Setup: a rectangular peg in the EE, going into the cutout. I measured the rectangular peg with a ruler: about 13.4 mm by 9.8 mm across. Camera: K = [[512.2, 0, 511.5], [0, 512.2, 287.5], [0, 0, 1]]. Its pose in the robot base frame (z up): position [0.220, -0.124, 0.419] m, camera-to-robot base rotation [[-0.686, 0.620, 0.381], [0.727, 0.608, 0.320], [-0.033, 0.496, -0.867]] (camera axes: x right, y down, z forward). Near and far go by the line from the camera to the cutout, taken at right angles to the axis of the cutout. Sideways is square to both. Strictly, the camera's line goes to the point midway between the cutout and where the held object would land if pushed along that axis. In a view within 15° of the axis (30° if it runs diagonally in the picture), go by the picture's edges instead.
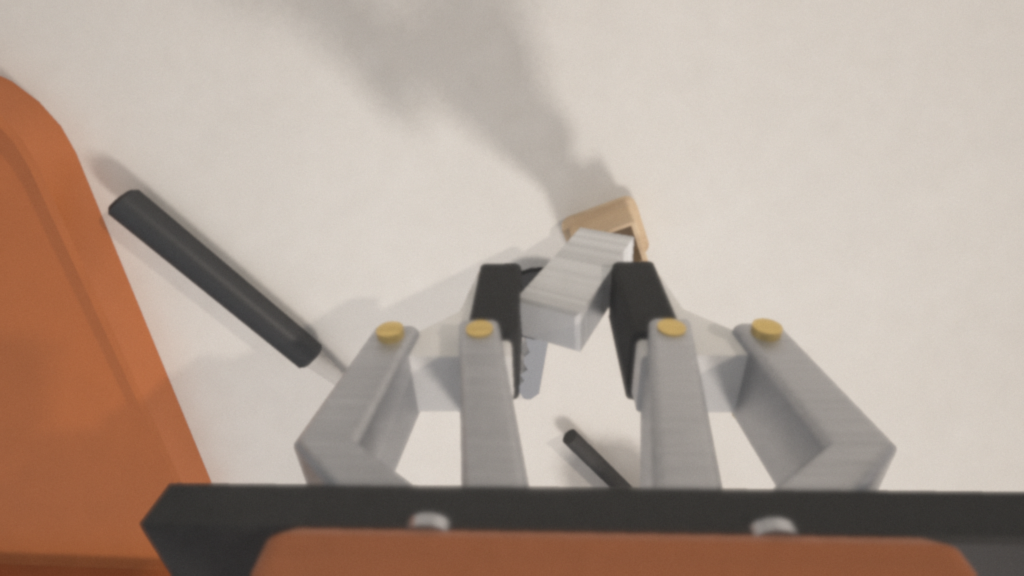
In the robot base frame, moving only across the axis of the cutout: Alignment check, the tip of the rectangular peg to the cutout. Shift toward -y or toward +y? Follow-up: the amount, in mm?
3.3 mm +y
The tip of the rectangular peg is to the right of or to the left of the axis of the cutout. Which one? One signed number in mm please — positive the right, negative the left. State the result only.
-0.5
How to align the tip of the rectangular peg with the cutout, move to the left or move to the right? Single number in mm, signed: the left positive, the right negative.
-0.5
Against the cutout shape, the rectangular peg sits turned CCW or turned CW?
CW
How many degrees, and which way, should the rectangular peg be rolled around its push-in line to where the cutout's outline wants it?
19° counterclockwise.
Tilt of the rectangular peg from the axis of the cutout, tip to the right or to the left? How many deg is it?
27 deg right
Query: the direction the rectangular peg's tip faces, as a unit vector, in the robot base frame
[-0.38, 0.26, -0.89]
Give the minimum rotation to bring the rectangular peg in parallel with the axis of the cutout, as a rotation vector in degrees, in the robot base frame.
[-16, -23, 0]
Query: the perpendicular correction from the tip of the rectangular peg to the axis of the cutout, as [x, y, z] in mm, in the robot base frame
[1.0, 3.3, 0.0]
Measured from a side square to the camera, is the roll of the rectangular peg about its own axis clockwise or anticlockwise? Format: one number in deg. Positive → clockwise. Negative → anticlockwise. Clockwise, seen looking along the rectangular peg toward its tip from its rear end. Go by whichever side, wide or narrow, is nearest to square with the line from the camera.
-30
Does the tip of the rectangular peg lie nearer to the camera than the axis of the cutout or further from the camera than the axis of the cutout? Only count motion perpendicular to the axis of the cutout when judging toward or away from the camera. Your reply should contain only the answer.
Nearer
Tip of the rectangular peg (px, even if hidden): [606, 248]
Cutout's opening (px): [610, 252]
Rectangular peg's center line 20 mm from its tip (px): [574, 291]
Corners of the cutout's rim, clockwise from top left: [577, 244], [631, 225], [642, 260], [590, 277]
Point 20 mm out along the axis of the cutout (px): [622, 291]
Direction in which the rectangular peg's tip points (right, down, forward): [0.48, -0.52, 0.71]
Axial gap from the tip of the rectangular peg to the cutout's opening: 4.2 mm
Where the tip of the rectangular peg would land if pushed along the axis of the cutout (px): [604, 241]
